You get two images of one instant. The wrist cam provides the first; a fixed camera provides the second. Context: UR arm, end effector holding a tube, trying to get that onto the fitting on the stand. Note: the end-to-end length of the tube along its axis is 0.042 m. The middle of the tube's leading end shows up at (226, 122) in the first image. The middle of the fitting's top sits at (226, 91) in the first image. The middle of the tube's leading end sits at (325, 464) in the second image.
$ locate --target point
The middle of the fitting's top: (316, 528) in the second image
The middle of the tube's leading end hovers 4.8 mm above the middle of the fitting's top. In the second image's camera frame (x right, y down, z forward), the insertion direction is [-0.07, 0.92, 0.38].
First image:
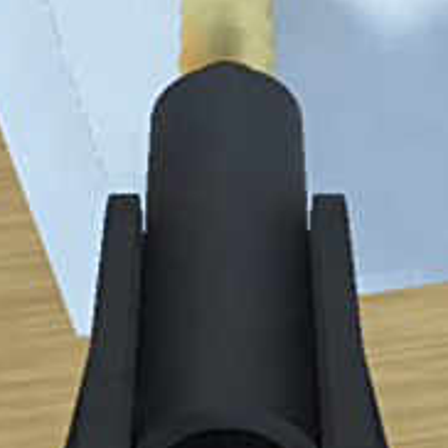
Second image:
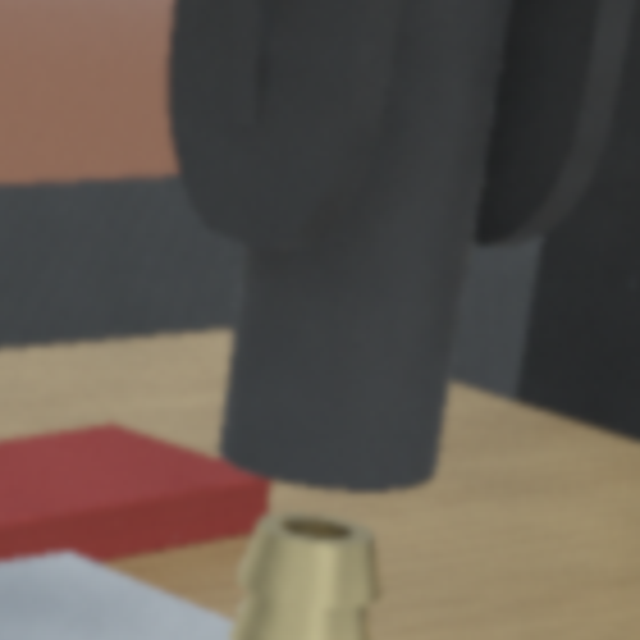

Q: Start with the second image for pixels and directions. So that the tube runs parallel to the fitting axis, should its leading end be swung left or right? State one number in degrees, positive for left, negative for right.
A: 0
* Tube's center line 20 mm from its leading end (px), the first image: (226, 269)
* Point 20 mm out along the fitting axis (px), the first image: (226, 230)
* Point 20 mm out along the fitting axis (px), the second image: (355, 255)
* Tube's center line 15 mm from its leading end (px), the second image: (355, 257)
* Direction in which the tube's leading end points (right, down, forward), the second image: [-0.07, 0.92, 0.38]
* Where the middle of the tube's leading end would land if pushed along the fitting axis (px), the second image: (316, 528)
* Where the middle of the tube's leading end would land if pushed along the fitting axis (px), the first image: (226, 91)
